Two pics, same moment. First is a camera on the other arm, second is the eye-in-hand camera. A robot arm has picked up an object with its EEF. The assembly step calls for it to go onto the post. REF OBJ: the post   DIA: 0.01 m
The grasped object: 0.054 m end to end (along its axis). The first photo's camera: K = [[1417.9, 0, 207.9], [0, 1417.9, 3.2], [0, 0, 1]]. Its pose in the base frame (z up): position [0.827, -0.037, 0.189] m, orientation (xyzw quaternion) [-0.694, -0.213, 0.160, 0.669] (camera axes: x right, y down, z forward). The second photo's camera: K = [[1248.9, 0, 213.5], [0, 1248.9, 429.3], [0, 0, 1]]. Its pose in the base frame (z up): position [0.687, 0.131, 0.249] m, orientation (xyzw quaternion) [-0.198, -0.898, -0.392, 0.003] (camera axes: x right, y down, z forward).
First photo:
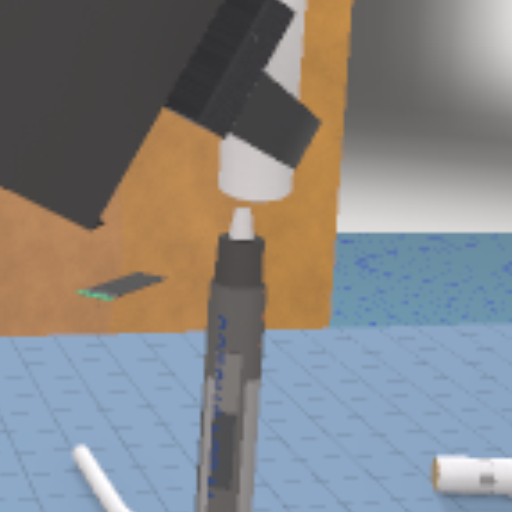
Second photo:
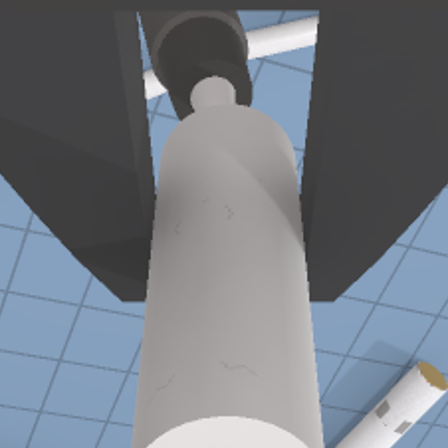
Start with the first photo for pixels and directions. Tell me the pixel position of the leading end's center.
(254, 187)
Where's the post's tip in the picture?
(243, 208)
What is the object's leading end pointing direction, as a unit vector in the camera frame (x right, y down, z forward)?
[-0.05, 0.96, 0.27]
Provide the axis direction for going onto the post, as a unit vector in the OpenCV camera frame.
[-0.06, 1.00, 0.05]
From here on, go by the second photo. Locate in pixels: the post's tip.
(221, 125)
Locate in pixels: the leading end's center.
(227, 167)
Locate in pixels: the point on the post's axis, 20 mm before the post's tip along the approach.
(256, 236)
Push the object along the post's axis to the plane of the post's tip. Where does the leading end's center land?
(221, 146)
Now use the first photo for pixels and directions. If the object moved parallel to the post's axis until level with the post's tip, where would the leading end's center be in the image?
(253, 207)
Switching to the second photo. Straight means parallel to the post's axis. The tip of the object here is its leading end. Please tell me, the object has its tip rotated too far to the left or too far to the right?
Too far to the right.
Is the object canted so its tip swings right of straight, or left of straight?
Right
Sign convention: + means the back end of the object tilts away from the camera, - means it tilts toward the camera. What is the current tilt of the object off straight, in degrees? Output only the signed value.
-10.4
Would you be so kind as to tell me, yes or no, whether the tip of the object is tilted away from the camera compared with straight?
Yes
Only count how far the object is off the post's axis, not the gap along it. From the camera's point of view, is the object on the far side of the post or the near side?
The far side
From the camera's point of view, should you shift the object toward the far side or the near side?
The near side
